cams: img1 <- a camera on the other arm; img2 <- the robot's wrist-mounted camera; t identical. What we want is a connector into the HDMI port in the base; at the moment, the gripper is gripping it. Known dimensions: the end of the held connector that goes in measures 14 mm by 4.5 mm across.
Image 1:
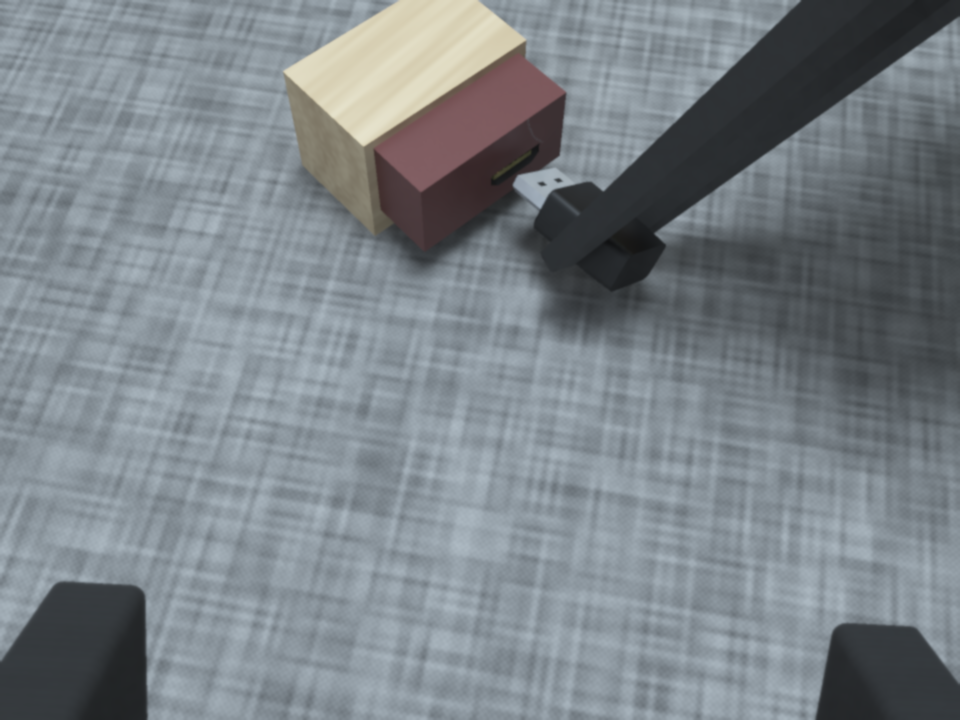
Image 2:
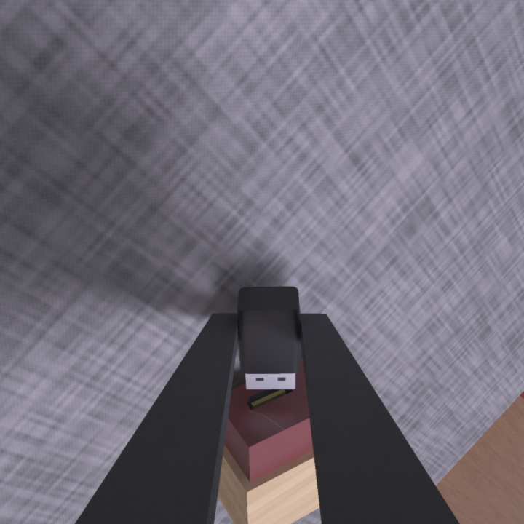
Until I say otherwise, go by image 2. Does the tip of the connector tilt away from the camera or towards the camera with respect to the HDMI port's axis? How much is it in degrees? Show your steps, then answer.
If it were straight, the connector would be seen about 44° from end-on
It's seen about 43° from end-on
Its rear end leans 44 - 43 = 1° towards the camera, so its tip points away from the camera
Final answer: Away, 1 degree

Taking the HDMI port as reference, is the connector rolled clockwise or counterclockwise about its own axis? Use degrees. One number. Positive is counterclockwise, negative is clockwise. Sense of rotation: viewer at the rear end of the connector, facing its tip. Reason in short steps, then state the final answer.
Across its tip, its midline runs from (246, 384) to (295, 383)
Matched to the HDMI port, that would run from (249, 393) to (291, 374)
So it's rolled about 32° clockwise
Final answer: -32

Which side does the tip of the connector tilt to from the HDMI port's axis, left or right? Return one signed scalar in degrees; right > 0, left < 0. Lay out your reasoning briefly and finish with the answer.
Tip at (270, 383)
30 mm back along its center line: (268, 303)
If it were straight, that would be at (271, 302)
The difference has a component of 2.5 px left
At about 3.84 px/mm, that's 2.5 / 3.84 = 0.7 mm
Its rear end leans asin(0.7 / 30) = 1° that way, so its tip points right
Final answer: 1

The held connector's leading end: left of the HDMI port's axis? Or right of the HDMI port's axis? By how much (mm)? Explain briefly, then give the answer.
Tip at (270, 383), HDMI port at (268, 395)
Gap along the axis ≈ 5.6 mm
Pushed straight in, it lands at (270, 397)
Its miss has a component of 2.4 px right
Scale that way ≈ 3.4 px/mm
Offset = 2.4 / 3.4 = 0.7 mm
Final answer: Right, 0.7 mm

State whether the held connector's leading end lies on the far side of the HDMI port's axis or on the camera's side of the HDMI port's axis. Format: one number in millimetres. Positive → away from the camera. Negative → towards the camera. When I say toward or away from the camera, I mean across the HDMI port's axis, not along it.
-0.9
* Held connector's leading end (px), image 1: (532, 179)
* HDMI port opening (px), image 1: (515, 167)
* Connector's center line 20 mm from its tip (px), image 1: (598, 234)
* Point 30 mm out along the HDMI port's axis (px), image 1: (611, 251)
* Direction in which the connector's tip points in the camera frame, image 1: [-0.68, -0.64, 0.36]
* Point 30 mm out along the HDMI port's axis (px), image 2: (268, 316)
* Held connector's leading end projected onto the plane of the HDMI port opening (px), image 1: (514, 164)
